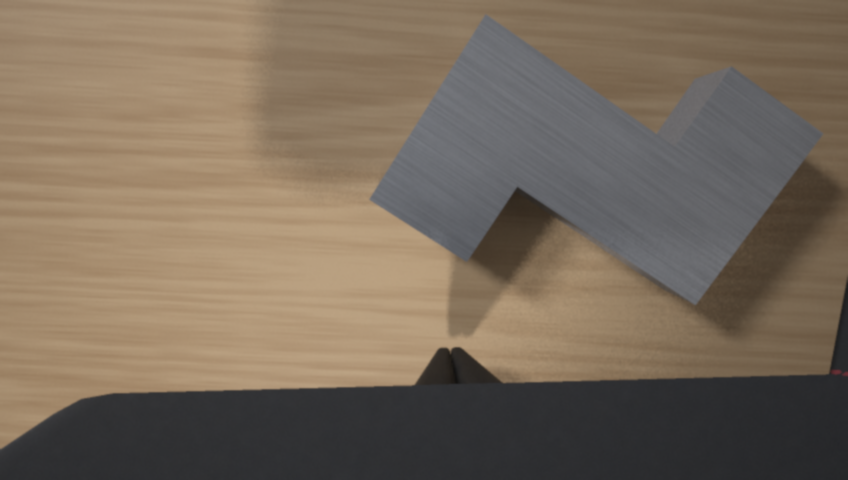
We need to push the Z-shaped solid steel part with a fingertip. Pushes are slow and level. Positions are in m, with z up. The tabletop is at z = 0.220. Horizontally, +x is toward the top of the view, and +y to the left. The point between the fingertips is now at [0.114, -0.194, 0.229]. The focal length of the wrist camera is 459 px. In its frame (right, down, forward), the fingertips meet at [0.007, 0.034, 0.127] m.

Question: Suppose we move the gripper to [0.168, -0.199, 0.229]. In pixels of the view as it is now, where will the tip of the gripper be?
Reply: [468, 164]

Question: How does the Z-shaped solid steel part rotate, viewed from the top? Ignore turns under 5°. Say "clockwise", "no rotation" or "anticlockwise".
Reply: clockwise
